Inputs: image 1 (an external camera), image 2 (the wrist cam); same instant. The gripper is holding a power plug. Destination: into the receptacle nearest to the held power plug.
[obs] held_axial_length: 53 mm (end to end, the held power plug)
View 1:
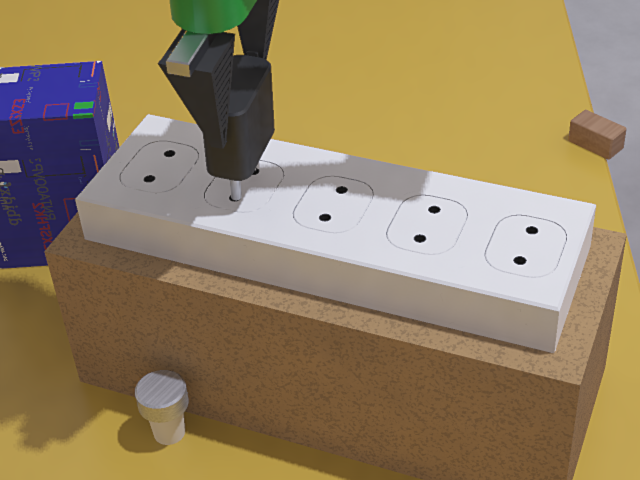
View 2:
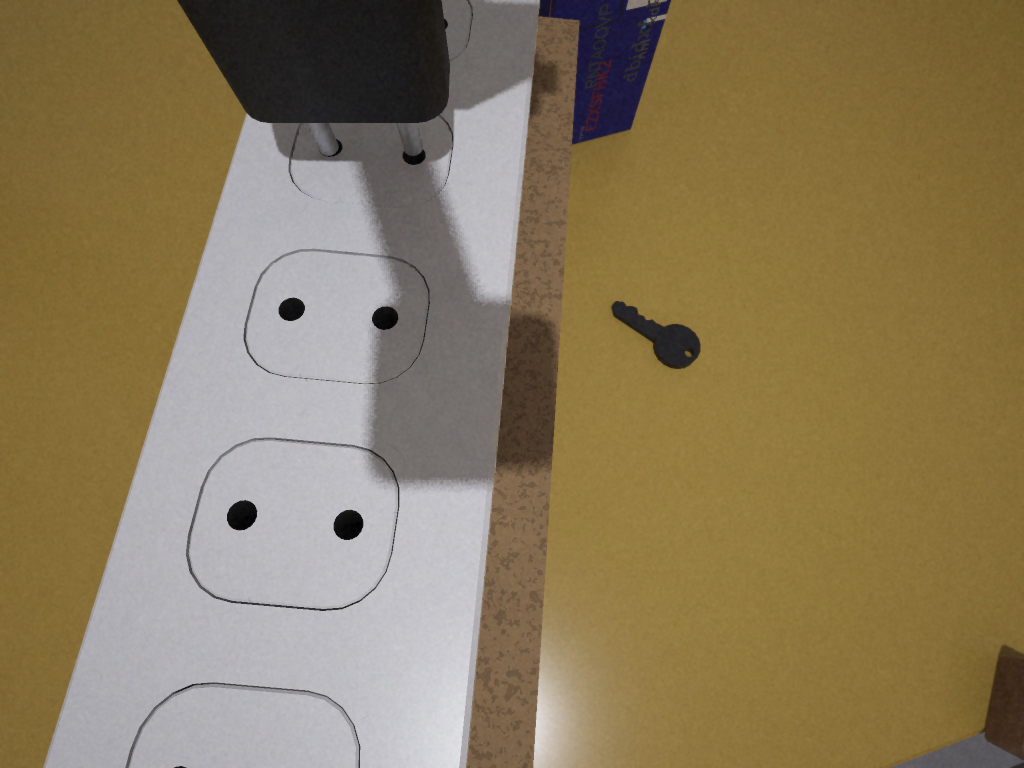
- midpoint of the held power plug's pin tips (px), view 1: (244, 183)
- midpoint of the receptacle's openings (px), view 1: (244, 184)
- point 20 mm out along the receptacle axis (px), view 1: (239, 146)
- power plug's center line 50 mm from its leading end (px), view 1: (236, 89)
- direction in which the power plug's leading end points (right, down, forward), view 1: [0.01, 0.72, 0.70]
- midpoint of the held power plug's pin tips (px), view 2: (371, 149)
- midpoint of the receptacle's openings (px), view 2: (372, 151)
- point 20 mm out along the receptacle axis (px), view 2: (351, 76)
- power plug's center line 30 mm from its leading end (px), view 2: (329, 31)
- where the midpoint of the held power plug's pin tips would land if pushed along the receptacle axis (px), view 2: (372, 151)
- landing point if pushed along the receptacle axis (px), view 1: (244, 184)

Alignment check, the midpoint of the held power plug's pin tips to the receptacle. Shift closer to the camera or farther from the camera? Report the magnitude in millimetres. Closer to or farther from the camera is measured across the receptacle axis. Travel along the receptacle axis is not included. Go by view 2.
closer, 0.1 mm

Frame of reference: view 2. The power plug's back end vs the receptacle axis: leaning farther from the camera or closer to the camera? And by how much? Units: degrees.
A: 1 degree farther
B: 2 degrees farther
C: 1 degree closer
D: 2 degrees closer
D

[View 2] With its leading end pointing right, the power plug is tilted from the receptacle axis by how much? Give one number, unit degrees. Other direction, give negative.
3

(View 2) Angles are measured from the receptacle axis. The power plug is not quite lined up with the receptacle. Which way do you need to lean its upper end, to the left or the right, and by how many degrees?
To the right, 3°

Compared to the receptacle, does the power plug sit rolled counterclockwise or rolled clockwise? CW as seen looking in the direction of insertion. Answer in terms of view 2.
counterclockwise

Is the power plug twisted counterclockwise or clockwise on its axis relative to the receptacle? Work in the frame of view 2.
counterclockwise

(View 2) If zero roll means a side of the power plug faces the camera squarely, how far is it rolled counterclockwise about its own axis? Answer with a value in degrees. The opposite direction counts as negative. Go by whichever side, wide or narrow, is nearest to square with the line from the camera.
-20

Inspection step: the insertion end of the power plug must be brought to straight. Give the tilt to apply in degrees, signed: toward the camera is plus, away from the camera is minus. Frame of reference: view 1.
3°

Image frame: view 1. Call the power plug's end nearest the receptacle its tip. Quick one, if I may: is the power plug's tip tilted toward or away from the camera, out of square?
Away
